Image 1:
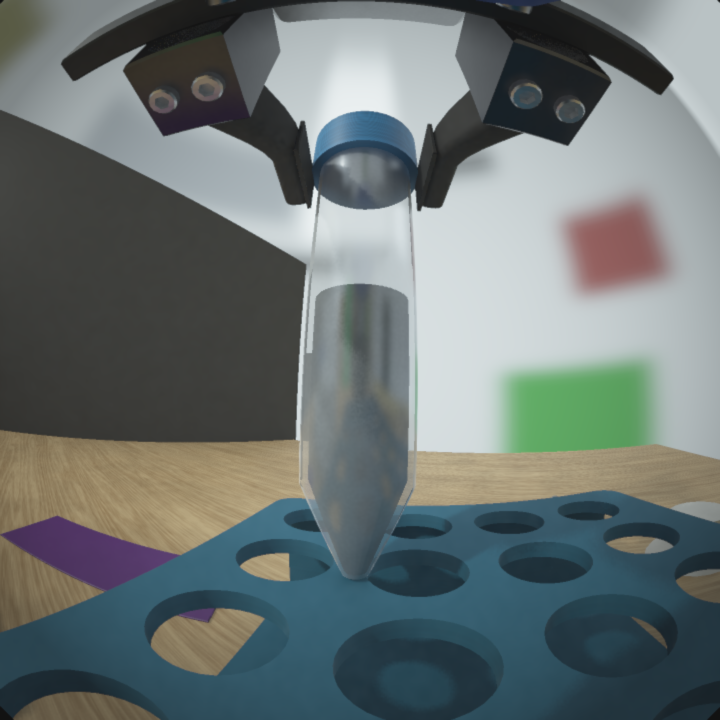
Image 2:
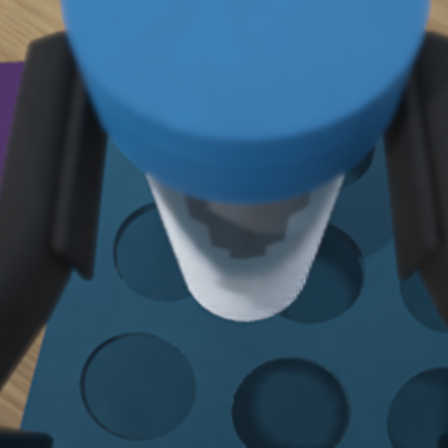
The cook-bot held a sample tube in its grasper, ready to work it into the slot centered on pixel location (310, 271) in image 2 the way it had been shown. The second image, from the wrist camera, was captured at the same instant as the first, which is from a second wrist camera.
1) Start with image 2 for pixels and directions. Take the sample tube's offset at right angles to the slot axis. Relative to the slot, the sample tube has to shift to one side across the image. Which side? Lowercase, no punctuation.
right
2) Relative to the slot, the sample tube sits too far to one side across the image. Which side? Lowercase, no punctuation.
left
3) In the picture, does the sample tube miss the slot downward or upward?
It misses downward in the picture.
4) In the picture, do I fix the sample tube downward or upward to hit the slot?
Fix it upward in the picture.
